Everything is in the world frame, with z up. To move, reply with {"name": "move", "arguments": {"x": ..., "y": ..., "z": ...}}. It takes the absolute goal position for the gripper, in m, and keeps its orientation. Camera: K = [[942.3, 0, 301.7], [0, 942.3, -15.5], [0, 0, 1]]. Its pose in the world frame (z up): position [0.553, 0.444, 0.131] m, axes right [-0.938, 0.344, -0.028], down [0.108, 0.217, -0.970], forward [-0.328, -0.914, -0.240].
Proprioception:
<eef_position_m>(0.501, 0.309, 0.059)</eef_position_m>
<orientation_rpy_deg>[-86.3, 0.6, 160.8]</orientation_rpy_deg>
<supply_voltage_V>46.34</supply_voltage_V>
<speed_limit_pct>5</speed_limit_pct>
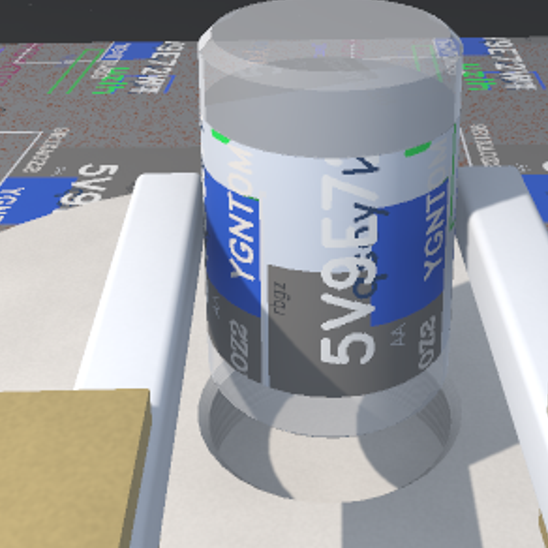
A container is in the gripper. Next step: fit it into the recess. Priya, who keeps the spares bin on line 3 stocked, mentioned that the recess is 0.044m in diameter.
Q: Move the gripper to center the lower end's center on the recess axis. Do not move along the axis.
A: {"name": "move", "arguments": {"x": 0.499, "y": 0.303, "z": 0.059}}
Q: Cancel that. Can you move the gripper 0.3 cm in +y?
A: {"name": "move", "arguments": {"x": 0.501, "y": 0.312, "z": 0.059}}
